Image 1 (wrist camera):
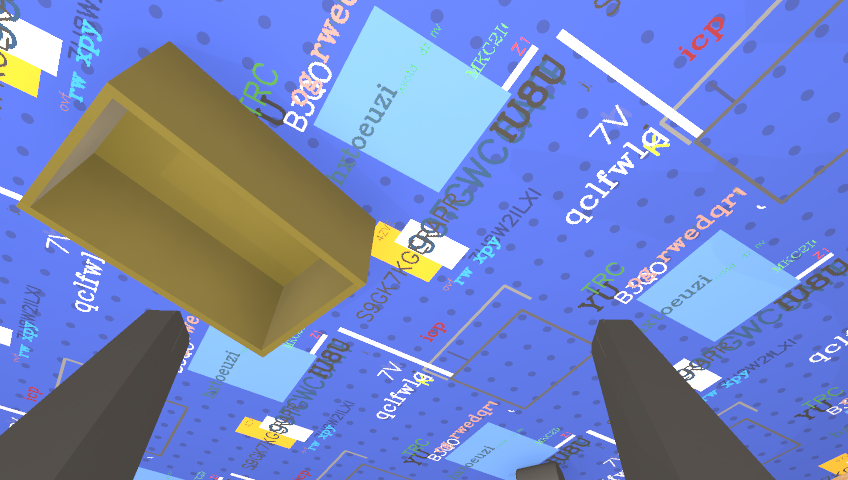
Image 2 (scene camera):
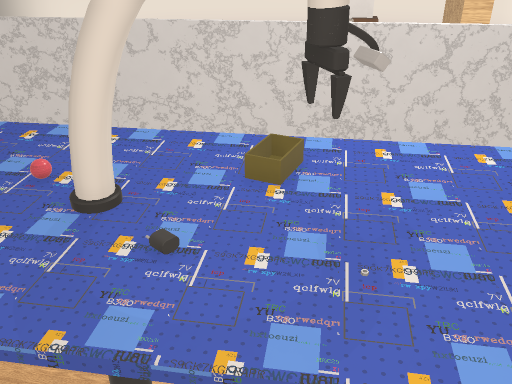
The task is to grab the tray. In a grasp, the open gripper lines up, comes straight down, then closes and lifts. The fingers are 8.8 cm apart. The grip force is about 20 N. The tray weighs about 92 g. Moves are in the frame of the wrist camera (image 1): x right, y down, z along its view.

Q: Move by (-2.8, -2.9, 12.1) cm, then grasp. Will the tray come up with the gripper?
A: Yes

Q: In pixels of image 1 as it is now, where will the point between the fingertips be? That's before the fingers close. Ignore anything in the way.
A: (346, 218)

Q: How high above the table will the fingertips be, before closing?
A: 3.1 cm

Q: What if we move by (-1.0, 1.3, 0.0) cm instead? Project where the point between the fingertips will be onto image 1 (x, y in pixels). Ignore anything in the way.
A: (343, 390)
